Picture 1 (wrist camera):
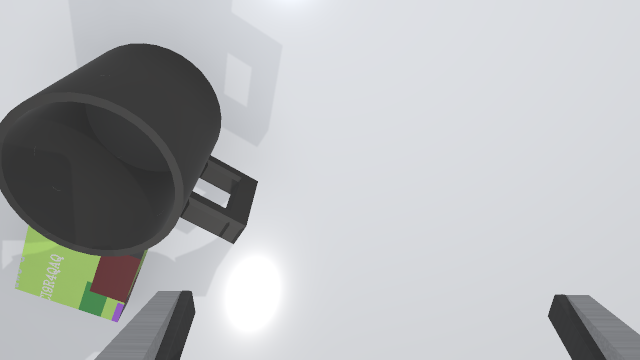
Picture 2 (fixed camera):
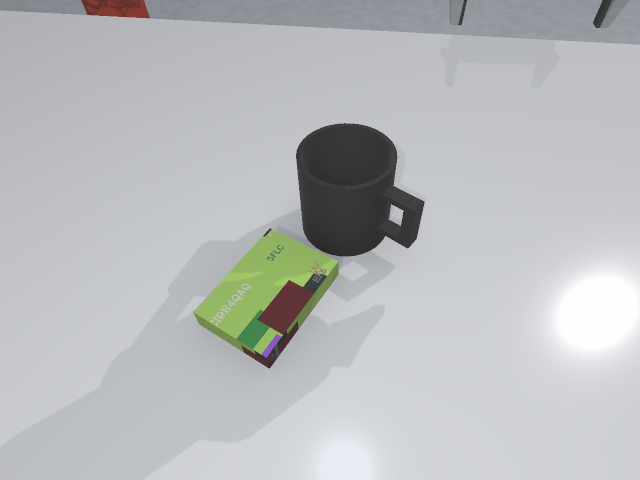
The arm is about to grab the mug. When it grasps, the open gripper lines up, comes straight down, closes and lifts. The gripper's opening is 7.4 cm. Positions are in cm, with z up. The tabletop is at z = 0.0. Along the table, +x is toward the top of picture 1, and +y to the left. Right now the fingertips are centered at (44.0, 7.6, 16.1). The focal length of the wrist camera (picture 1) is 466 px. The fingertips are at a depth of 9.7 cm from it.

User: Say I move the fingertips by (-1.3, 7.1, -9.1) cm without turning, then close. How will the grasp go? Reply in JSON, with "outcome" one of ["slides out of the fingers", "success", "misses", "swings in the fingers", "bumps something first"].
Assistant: {"outcome": "success"}
